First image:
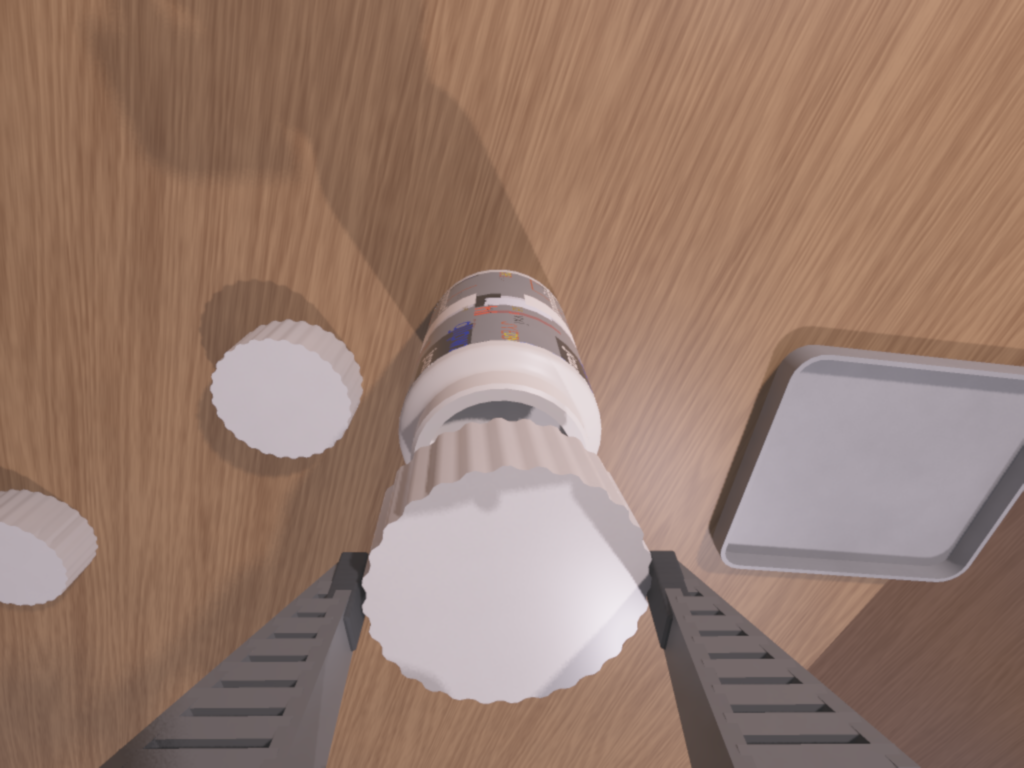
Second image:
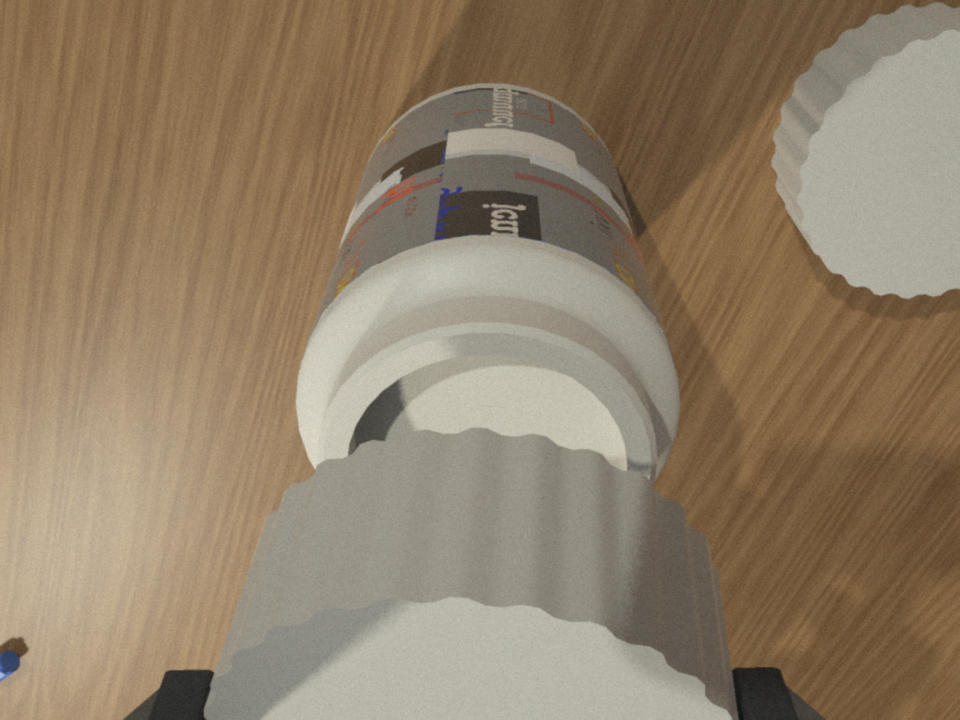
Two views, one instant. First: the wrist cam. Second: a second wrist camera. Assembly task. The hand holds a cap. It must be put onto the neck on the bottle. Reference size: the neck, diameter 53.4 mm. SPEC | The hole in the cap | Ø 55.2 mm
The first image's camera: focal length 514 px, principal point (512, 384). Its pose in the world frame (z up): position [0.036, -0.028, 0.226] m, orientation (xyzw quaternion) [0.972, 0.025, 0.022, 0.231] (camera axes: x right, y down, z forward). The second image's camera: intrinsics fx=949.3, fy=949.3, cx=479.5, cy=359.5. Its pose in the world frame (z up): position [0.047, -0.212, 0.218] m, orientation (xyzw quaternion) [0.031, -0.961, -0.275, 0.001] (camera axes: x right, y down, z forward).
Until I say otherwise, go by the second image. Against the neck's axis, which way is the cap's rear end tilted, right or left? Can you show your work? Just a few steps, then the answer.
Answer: Leading end at (485, 594)
10 mm back along its center line: (478, 660)
If it were straight, that would be at (484, 653)
The difference has a component of 5.4 px left
At about 8.05 px/mm, that's 5.4 / 8.05 = 0.7 mm
Its rear end leans asin(0.7 / 10) = 4° that way, so its leading end points right
Answer: Left
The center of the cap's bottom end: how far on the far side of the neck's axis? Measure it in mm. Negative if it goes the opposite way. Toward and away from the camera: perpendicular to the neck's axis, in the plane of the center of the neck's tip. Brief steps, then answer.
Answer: The second image: leading end at (485, 594), neck at (486, 473)
The first image: leading end at (502, 529), neck at (501, 465)
Let g be the gap along the axis, d the offset away from the second image's camera, and s the offset to the right in the second image
s ≈ 0.0 mm
In the second image it looks 15.8 mm out along the axis: 0.63 g + 0.78 d = 15.8
In the first image it looks 15.8 mm out along the axis: 0.58 g - 0.81 d - 0.01 s = 15.8
Solving: g = 26.1 mm, d = -0.8 mm
Answer: -0.8
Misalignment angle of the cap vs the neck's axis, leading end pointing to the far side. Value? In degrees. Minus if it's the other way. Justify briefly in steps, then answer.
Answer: Leading end at (485, 594)
10 mm back along its center line: (478, 660)
If it were straight, that would be at (484, 653)
The difference has a component of 7.2 px to the far side
At about 5.51 px/mm, that's 7.2 / 5.51 = 1.3 mm
Its rear end leans asin(1.3 / 10) = 7° that way, so its leading end points to the near side
Answer: -7
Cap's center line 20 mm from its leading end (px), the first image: (509, 584)
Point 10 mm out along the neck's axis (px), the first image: (501, 486)
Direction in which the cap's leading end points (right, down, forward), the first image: [-0.10, -0.33, 0.94]
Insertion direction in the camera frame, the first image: [-0.03, -0.45, 0.89]
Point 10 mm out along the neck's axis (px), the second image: (486, 516)
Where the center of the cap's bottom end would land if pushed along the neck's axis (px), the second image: (486, 470)
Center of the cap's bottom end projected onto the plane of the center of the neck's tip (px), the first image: (501, 467)
